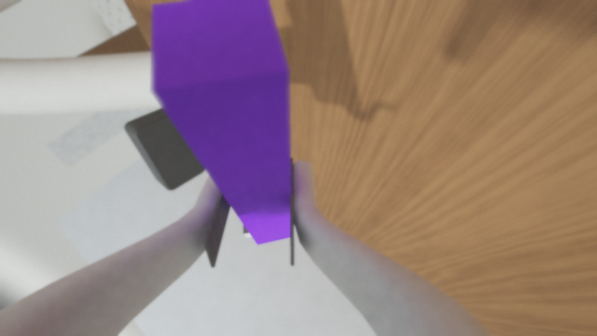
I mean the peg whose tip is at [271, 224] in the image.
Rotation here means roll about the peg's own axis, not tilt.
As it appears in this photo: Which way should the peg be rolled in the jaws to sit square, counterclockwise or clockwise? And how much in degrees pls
12 deg clockwise
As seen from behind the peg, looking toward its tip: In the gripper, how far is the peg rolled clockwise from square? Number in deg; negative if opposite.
-12
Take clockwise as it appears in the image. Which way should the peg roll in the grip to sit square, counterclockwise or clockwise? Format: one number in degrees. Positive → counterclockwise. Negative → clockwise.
-12
